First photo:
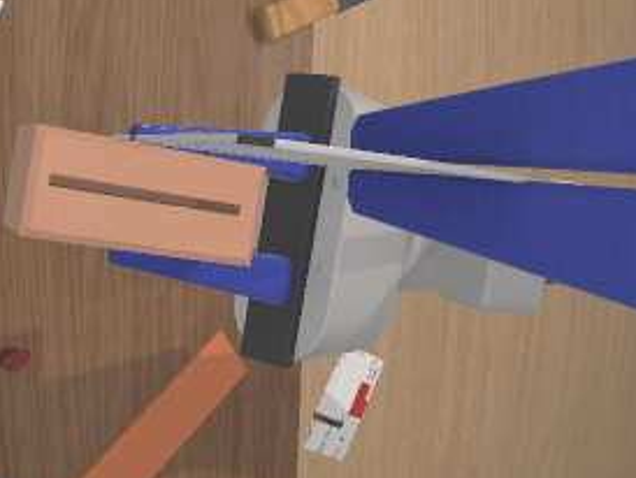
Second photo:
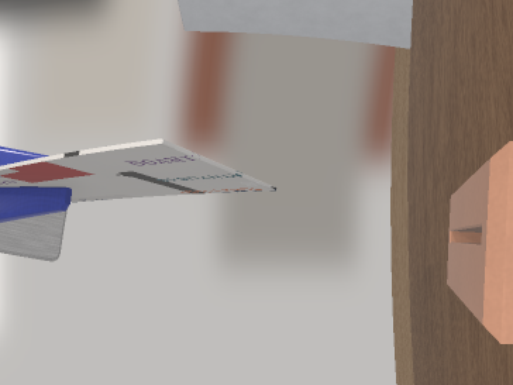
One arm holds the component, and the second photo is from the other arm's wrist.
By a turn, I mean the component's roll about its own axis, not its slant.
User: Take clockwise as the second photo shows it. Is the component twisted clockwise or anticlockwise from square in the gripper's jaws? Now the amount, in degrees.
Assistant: Anticlockwise, 3.9°
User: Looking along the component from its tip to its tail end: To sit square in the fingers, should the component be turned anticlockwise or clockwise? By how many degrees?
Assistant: Clockwise, 3.9°
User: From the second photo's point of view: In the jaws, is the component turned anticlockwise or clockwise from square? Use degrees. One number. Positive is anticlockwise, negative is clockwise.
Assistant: 3.9
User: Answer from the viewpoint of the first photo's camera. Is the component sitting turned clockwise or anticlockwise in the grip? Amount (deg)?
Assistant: Clockwise, 3.9°
